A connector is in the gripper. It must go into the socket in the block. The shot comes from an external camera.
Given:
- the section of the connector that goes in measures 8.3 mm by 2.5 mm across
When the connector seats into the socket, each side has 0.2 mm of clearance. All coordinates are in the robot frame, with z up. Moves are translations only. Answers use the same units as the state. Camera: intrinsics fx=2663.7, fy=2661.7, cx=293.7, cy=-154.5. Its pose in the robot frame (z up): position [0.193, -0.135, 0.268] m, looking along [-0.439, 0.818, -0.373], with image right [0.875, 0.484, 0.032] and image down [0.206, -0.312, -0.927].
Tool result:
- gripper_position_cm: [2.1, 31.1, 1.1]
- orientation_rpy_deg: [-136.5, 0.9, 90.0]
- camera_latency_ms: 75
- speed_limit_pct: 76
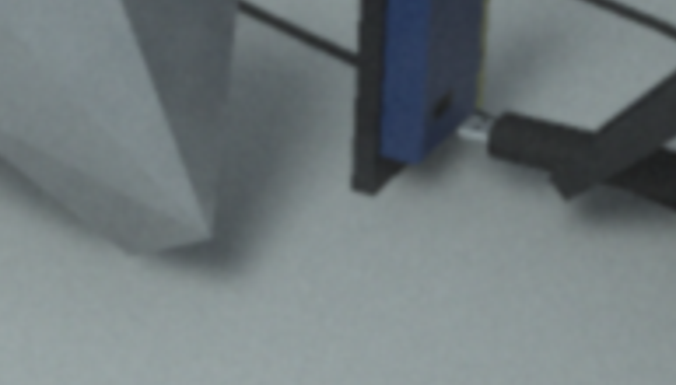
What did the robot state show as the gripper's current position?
[2.1, 31.1, 1.1]
